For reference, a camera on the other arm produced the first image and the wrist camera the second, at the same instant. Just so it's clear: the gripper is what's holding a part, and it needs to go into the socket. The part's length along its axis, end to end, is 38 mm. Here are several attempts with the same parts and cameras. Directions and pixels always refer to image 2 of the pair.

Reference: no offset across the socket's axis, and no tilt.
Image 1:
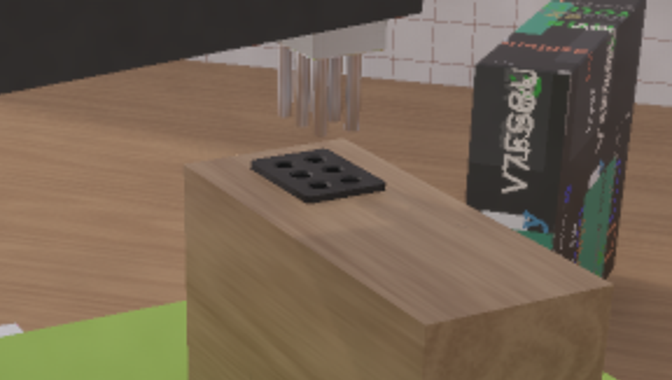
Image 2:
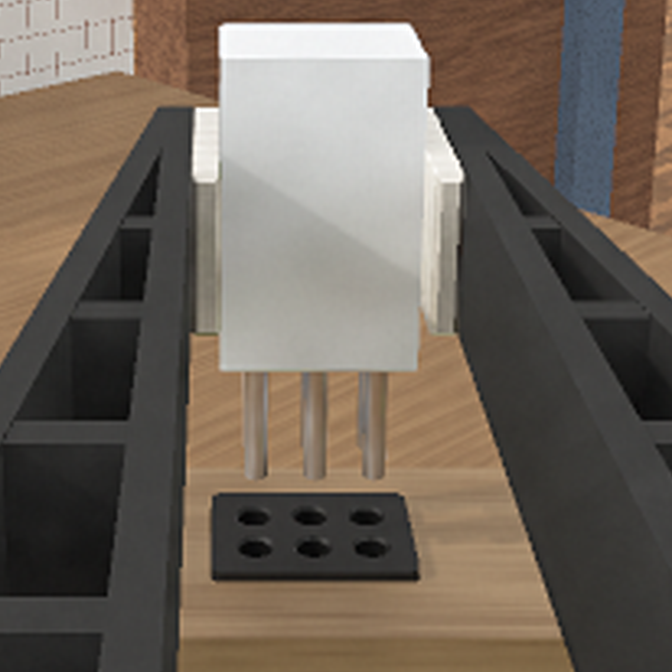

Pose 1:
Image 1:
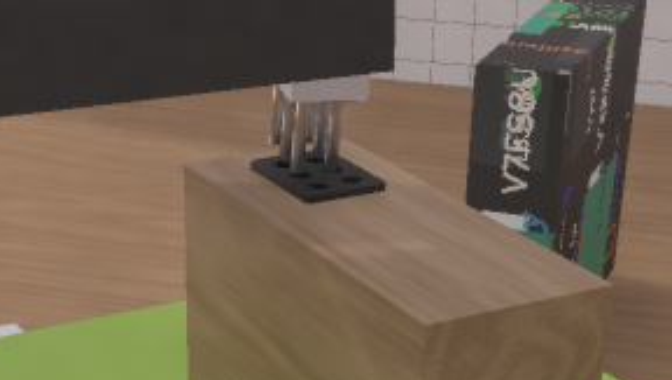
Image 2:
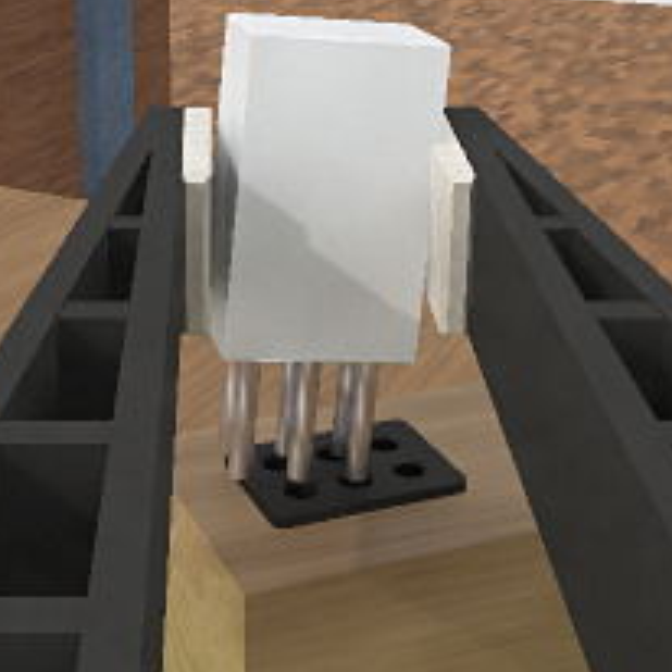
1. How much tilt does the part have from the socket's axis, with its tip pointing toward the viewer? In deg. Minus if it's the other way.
+4
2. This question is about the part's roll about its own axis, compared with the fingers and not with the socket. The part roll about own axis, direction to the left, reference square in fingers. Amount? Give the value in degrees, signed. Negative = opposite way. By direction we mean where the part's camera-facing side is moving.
-10
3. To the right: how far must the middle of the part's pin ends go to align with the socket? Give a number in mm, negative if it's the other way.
+4
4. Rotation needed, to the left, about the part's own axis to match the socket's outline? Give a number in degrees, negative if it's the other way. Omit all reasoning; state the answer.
-10
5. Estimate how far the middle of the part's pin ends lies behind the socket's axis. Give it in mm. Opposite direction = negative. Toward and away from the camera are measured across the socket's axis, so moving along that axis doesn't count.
-2
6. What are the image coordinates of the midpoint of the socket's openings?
(343, 465)
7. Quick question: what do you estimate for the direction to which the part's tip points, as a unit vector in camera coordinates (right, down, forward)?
[-0.09, 0.98, 0.16]

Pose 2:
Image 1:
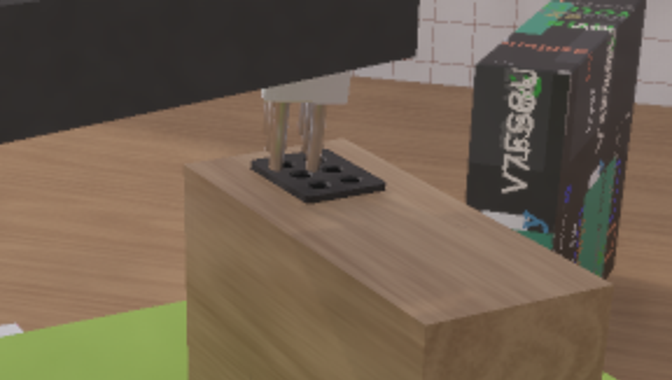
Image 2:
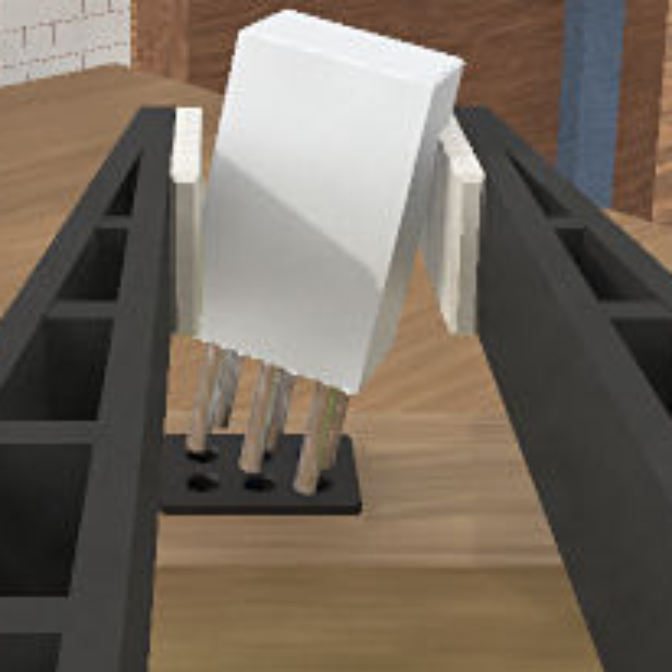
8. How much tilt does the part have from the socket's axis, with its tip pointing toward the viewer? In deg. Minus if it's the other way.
0
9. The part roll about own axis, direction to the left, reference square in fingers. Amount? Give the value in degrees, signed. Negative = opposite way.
+22
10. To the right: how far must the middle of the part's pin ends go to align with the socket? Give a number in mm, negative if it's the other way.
0
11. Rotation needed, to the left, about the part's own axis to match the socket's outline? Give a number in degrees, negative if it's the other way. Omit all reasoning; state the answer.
-21
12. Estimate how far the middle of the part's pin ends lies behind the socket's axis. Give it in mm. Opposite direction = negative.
-4
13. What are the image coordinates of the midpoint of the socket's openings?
(258, 467)
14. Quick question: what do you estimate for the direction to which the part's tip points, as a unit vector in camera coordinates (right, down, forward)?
[-0.20, 0.94, 0.27]

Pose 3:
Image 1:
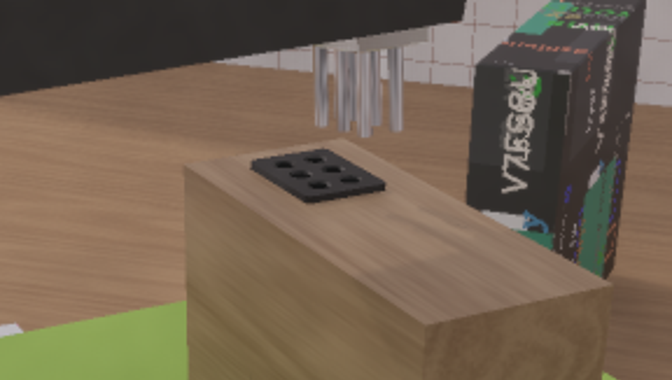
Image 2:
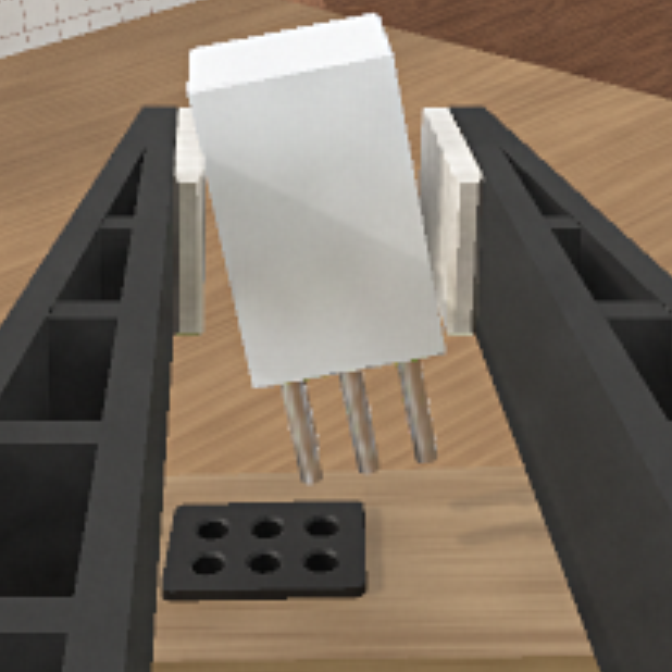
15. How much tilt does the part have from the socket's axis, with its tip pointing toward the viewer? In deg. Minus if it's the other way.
+1
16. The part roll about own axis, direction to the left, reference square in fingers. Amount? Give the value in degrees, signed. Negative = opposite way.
0
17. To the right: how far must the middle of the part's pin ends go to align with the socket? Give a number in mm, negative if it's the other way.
-10
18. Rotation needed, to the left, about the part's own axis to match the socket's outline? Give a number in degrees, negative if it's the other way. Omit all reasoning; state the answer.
+5
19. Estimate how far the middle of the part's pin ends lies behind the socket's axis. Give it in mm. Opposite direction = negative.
0
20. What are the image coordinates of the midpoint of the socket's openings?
(265, 543)
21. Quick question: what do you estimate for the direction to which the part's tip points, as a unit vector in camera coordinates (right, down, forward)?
[0.20, 0.93, 0.30]

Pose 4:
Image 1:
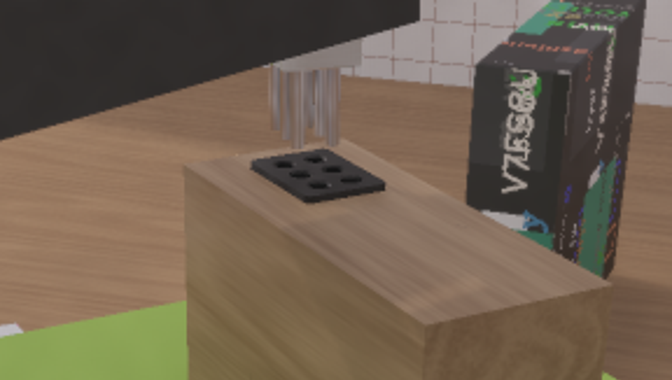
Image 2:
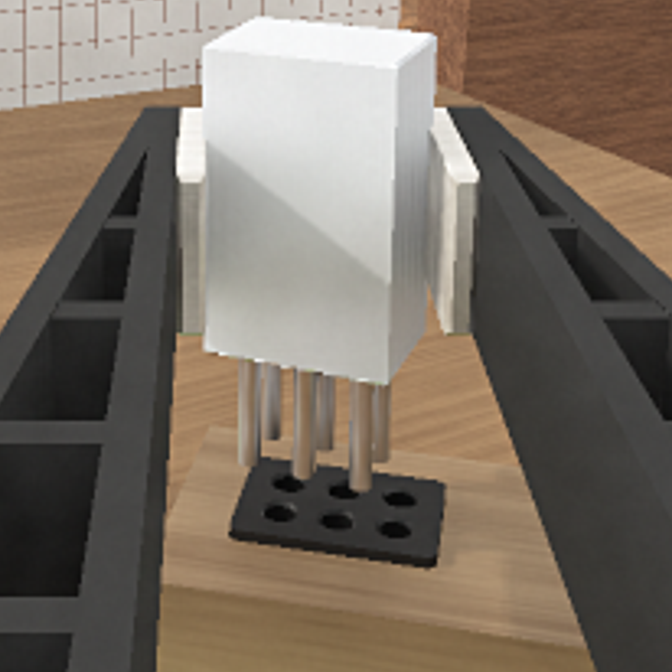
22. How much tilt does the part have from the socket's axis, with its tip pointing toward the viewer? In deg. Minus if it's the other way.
0
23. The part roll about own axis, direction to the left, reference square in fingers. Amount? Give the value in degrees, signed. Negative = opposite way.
+23
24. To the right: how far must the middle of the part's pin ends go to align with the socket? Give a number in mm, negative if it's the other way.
+3
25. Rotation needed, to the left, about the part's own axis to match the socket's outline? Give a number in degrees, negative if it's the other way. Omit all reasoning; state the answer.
-11
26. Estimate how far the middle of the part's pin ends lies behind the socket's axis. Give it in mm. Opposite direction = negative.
-1
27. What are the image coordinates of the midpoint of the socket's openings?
(340, 504)
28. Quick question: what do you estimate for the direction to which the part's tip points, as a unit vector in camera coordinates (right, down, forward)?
[0.00, 0.97, 0.26]

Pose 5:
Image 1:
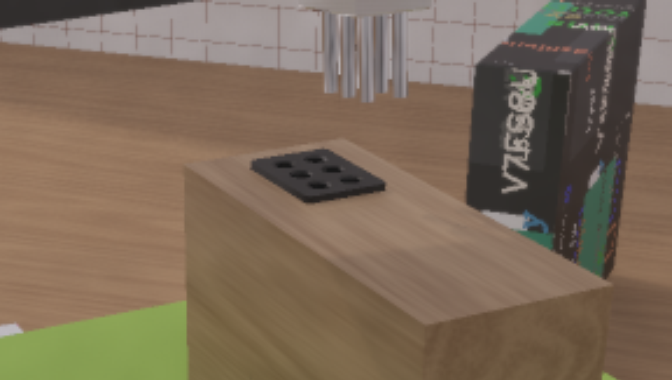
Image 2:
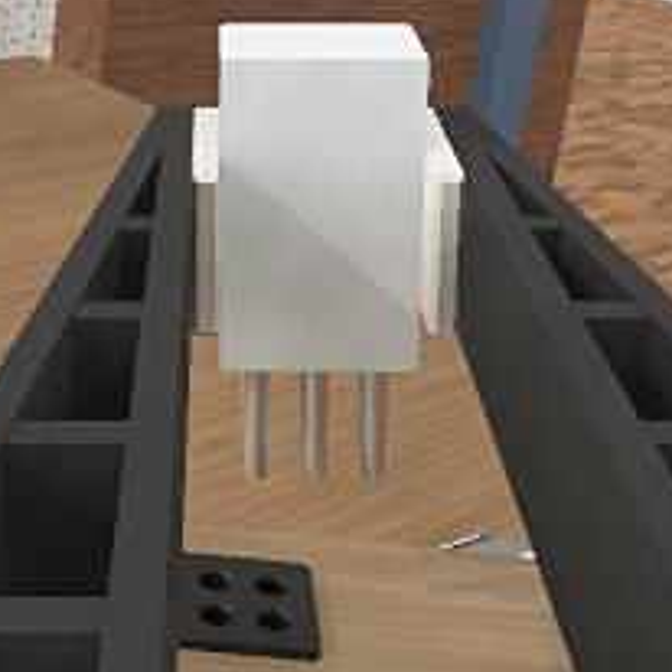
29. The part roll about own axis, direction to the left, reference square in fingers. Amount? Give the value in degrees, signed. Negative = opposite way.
0
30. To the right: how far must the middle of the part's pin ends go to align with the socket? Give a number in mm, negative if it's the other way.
-7
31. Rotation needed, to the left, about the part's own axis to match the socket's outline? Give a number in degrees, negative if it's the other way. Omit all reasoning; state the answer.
-2
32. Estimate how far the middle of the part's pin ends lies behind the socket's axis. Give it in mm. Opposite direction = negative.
+4
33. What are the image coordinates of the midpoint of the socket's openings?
(215, 596)
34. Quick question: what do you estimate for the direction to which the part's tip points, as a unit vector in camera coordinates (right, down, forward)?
[0.00, 0.97, 0.26]
